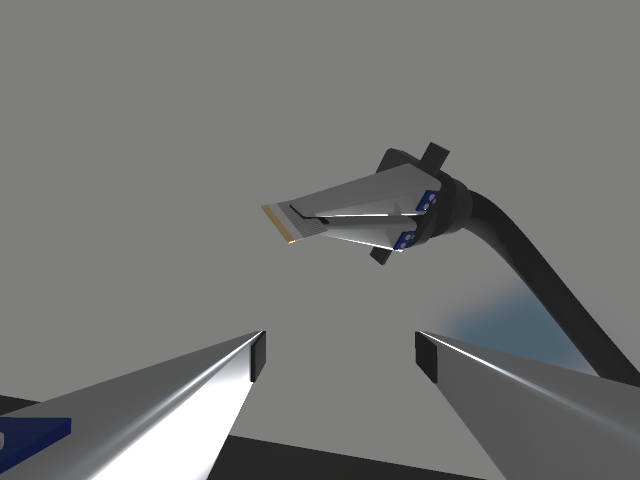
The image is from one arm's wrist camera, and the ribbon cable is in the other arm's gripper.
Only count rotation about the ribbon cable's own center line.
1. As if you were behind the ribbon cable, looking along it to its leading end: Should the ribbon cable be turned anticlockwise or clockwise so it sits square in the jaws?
clockwise
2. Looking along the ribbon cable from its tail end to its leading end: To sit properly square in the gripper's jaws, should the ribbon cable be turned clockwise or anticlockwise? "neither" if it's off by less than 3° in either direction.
clockwise
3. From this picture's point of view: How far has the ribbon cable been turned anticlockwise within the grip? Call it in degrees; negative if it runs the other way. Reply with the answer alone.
-11
